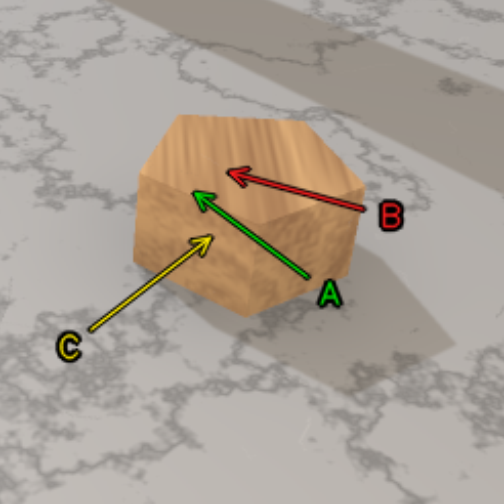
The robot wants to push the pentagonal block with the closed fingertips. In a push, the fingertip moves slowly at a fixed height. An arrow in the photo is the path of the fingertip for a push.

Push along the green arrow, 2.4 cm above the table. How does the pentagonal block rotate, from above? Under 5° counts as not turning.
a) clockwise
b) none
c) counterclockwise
a
